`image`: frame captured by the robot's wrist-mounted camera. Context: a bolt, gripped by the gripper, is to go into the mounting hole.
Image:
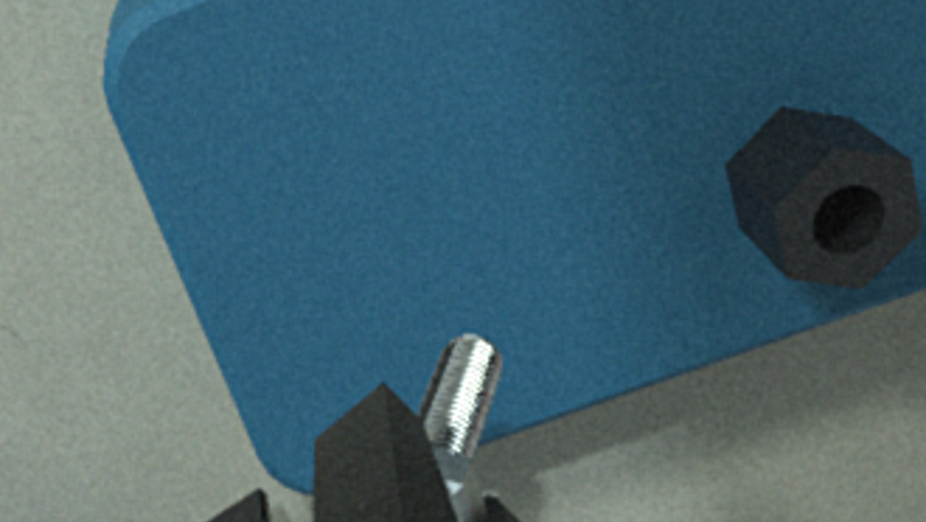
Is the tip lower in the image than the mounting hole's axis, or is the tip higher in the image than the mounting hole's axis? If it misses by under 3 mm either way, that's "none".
Lower

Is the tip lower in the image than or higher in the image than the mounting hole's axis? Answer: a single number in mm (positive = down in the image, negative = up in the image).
8.0

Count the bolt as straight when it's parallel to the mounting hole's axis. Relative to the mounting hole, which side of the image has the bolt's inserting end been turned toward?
Right

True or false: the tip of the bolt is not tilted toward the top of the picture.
False

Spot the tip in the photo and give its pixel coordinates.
(472, 361)

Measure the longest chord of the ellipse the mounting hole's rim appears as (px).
79

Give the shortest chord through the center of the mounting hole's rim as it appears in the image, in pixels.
63

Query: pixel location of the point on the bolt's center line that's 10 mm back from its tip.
(448, 426)

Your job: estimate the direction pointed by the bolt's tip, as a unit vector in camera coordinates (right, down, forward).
[0.30, -0.55, 0.78]

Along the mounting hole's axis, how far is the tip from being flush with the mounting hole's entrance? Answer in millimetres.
8.7 mm

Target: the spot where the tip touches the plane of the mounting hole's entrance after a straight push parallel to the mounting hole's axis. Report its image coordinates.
(453, 318)
